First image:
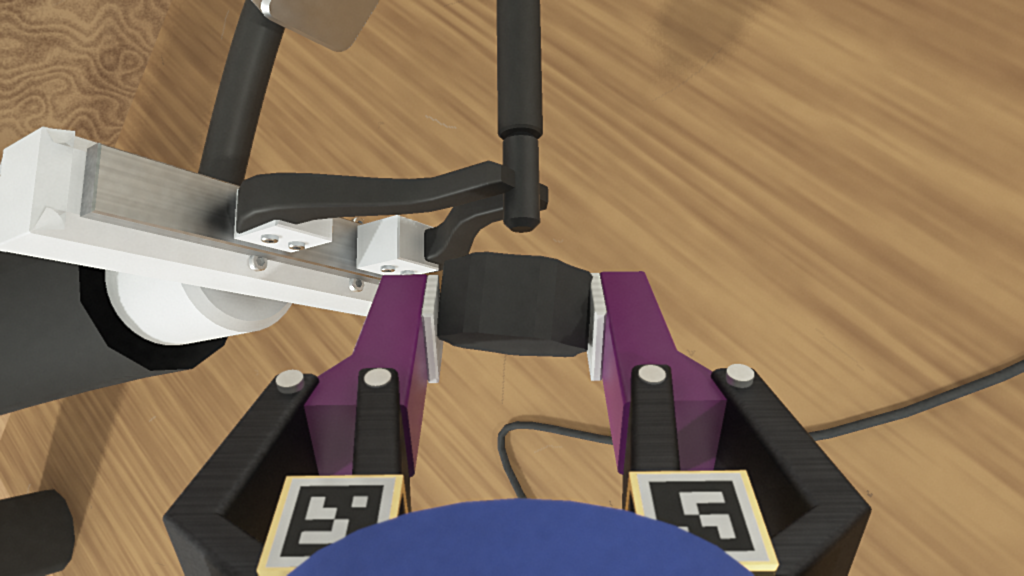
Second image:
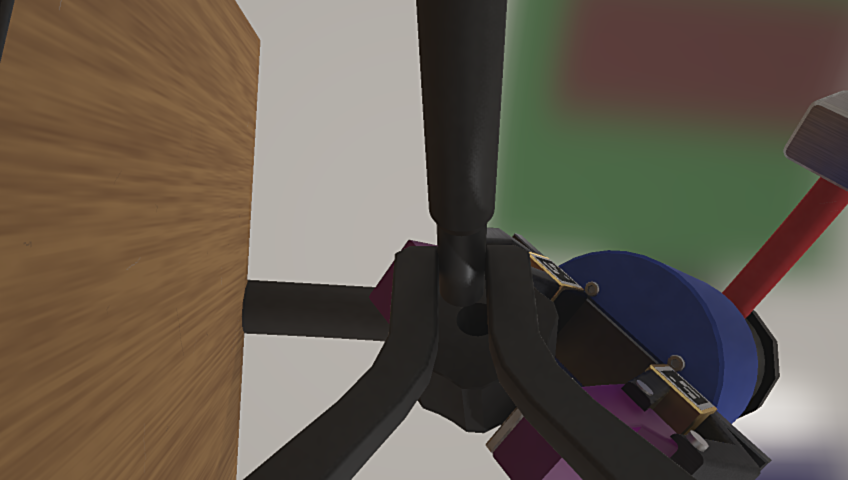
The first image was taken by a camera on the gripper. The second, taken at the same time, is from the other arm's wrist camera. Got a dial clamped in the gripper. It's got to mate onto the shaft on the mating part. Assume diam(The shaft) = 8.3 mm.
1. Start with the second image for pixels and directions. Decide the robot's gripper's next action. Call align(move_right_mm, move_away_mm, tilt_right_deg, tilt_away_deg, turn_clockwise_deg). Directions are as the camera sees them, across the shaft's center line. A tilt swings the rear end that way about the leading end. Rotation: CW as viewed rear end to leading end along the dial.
align(-3.2, -1.3, -4, 5, 0)
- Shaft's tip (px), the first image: [521, 229]
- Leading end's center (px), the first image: [518, 271]
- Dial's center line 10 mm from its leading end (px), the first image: [514, 316]
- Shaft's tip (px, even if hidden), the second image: [461, 293]
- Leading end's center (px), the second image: [477, 319]
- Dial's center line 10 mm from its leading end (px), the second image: [479, 348]
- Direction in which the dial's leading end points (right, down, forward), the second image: [-0.10, -0.72, -0.68]
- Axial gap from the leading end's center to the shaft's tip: 10 mm
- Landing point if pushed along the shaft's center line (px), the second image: [478, 288]
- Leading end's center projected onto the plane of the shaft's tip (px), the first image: [517, 225]
